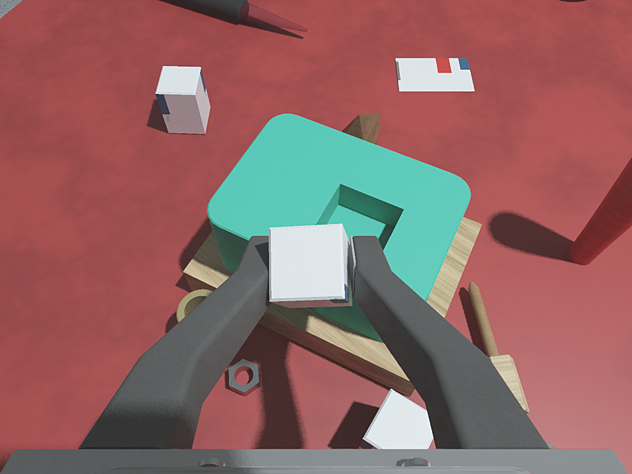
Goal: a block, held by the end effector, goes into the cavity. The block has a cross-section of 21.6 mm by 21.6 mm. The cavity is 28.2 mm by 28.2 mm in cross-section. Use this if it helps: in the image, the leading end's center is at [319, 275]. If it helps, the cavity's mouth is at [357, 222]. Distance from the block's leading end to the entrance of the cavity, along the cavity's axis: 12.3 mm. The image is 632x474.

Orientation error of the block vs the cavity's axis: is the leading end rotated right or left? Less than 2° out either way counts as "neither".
Right
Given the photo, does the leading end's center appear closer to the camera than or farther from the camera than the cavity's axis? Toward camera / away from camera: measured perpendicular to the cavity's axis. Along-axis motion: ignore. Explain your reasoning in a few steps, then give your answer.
Leading end at [319, 275], cavity at [357, 222]
Gap along the axis ≈ 12.3 mm
Pushed straight in, it lands at [319, 290]
Its miss has a component of 71.4 px closer to the camera
Scale that way ≈ 2.31 px/mm
Offset = 71.4 / 2.31 = 30.9 mm
So: Closer
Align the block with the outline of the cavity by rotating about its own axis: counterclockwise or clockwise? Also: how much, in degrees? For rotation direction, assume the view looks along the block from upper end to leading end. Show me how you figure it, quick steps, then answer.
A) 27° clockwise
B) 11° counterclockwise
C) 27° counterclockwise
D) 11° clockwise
Across its leading end, its midline runs from [291, 276] to [348, 274]
Matched to the cavity, that would run from [294, 263] to [346, 287]
So it's rolled about 27° counterclockwise
So: A
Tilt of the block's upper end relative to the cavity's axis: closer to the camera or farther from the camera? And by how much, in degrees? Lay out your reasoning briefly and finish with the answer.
Leading end at [319, 275]
30 mm back along its center line: [306, 263]
If it were straight, that would be at [320, 229]
The difference has a component of 31.1 px closer to the camera
At about 2.97 px/mm, that's 31.1 / 2.97 = 10.5 mm
Its upper end leans asin(10.5 / 30) = 20° that way, so its leading end points farther from the camera
So: Closer, 20°
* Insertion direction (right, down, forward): [0.00, 0.52, 0.85]
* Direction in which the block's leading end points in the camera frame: [0.14, 0.19, 0.97]
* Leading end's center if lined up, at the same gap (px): [359, 204]
